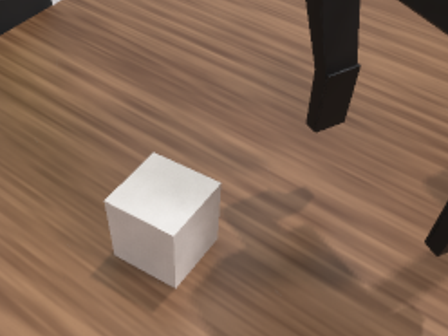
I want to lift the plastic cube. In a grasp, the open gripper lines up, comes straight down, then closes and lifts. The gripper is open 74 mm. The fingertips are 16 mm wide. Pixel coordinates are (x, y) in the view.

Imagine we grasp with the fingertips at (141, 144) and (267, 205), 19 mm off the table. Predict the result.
The fingers miss it, and close on air.
